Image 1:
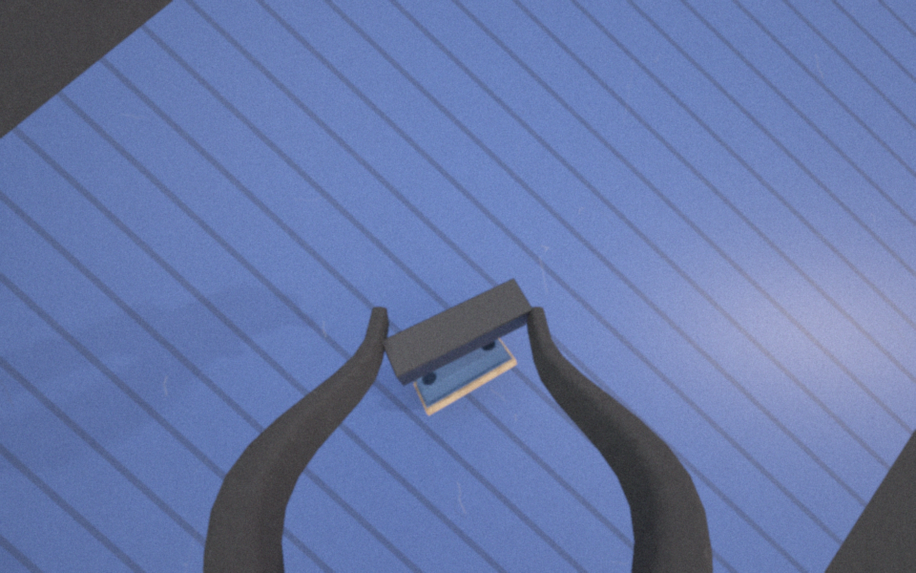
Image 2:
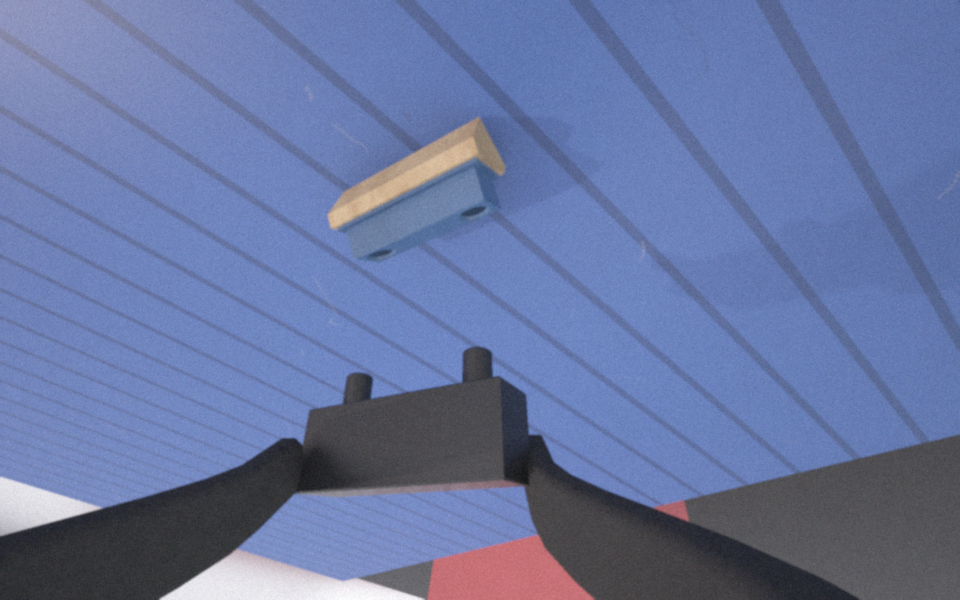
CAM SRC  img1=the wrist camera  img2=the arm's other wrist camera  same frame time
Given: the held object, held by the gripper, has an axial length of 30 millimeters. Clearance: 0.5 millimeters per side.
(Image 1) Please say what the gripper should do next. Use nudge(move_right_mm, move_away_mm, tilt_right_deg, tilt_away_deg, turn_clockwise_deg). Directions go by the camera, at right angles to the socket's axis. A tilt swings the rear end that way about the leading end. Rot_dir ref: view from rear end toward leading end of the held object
nudge(-2.8, 22.3, -5, 26, -2)

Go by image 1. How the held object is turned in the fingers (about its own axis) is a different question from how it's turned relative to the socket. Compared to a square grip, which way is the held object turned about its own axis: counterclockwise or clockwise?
Counterclockwise
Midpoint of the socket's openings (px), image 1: (458, 360)
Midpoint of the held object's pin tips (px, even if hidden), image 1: (458, 345)
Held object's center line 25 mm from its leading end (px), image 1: (458, 328)
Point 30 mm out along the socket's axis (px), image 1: (443, 326)
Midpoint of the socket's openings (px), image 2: (425, 235)
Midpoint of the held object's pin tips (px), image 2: (414, 364)
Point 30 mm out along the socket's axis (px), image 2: (449, 324)
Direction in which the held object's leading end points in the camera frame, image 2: [-0.01, -0.87, 0.49]
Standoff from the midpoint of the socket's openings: 39.6 mm
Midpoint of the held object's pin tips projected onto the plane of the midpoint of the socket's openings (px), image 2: (379, 224)
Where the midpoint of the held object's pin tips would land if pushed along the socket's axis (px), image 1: (478, 390)
